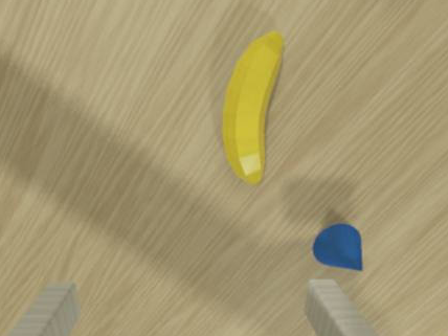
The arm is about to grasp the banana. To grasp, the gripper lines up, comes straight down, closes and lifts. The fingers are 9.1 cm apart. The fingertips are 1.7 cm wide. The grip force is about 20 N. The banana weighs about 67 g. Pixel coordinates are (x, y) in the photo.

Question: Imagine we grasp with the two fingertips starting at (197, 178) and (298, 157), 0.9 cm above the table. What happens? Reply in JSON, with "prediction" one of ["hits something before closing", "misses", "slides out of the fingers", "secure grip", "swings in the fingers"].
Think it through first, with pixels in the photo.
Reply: Way in: clear.
The fingers overlap it by 1.8 cm from their tips.
Width at the pads: 2.9 cm
Once gripped, the pads press on it about 10° from head-on.
Weight: about 67 g
Center of mass: (249, 114), 4.6 cm horizontally from the middle of where it's gripped
The pads can hold that.
Answer: {"prediction": "secure grip"}
